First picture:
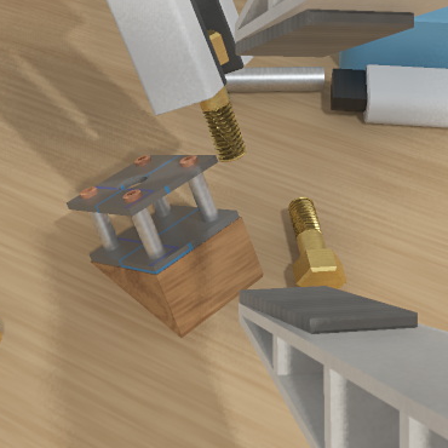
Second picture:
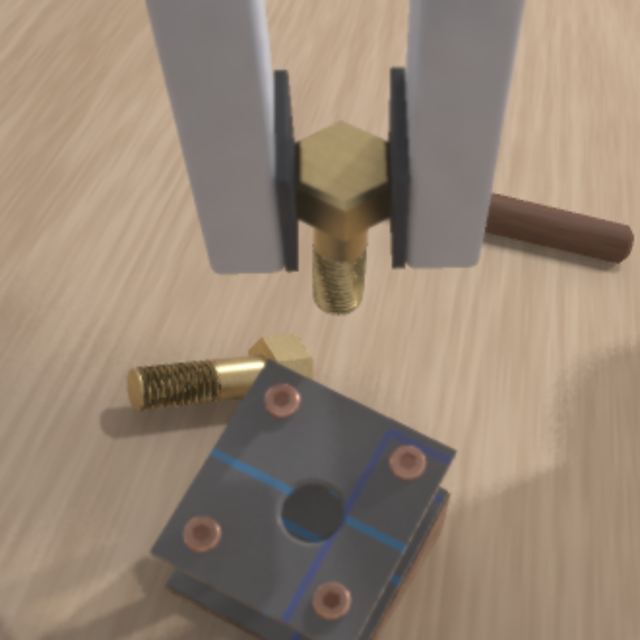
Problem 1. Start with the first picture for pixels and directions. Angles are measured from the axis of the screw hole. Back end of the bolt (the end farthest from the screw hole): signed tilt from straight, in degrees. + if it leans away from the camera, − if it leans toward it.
-3°
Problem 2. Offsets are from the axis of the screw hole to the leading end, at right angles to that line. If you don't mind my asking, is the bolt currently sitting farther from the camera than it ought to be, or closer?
closer
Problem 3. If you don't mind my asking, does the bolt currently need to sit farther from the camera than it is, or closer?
farther
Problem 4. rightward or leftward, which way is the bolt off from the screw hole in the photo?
rightward
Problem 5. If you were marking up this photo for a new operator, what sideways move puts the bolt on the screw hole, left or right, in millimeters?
Left, 28 mm
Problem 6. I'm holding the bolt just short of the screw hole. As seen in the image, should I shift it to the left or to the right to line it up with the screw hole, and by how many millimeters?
To the left, 28 mm
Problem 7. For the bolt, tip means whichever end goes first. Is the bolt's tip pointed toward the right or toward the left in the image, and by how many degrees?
Toward the left, 2°
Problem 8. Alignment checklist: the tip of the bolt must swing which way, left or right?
right
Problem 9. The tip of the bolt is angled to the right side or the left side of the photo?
It is angled to the left side.
